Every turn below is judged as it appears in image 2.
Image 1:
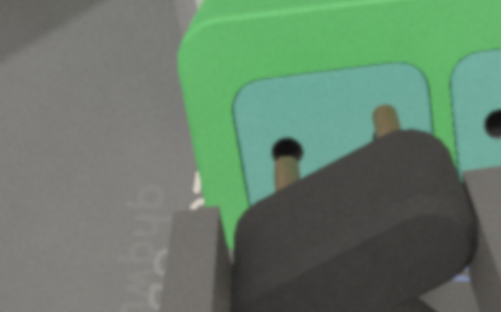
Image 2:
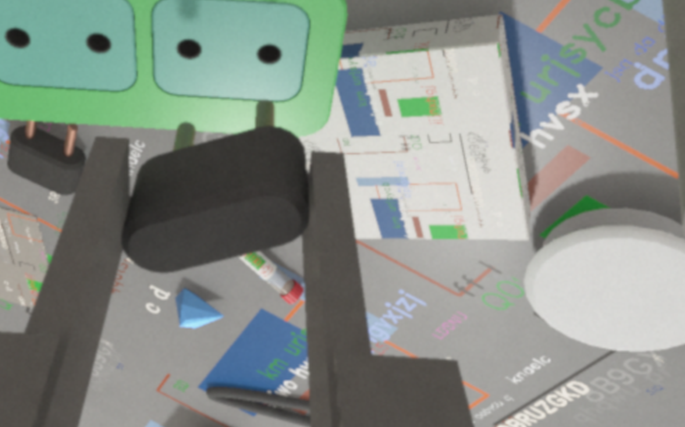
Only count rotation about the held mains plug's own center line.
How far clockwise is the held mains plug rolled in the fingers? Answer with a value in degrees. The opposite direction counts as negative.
-23

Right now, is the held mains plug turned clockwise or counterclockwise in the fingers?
counterclockwise
